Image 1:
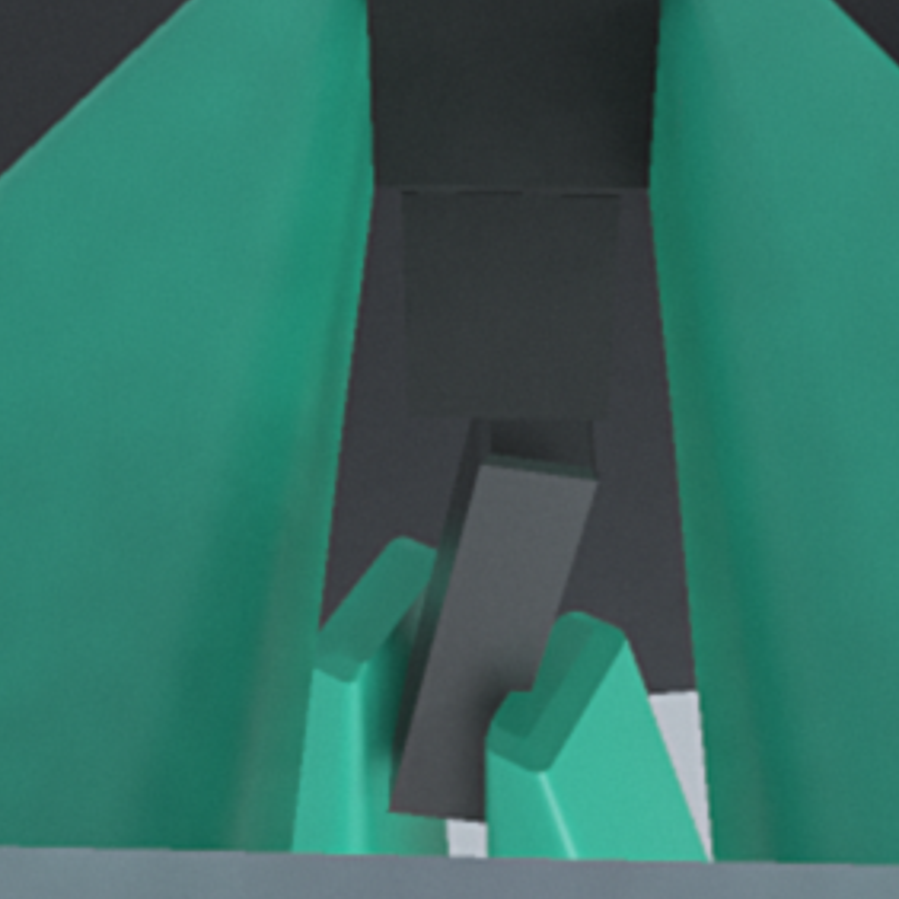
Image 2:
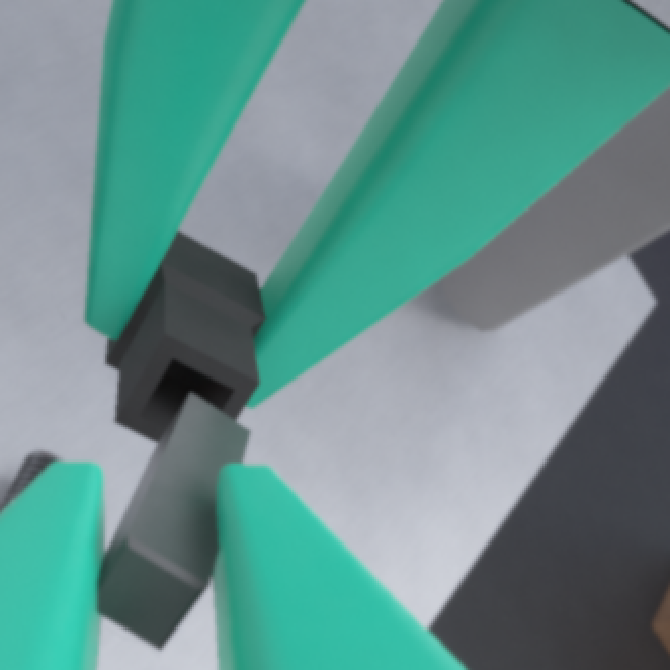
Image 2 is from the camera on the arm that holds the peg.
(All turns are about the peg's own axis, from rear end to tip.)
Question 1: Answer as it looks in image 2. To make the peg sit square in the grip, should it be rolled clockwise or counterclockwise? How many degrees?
30° counterclockwise
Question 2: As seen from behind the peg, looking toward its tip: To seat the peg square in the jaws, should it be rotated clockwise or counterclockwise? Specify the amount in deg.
30° counterclockwise
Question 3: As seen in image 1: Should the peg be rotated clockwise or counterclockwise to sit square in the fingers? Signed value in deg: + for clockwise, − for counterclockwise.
30
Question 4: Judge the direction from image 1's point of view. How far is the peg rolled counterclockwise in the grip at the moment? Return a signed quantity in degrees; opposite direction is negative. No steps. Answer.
30
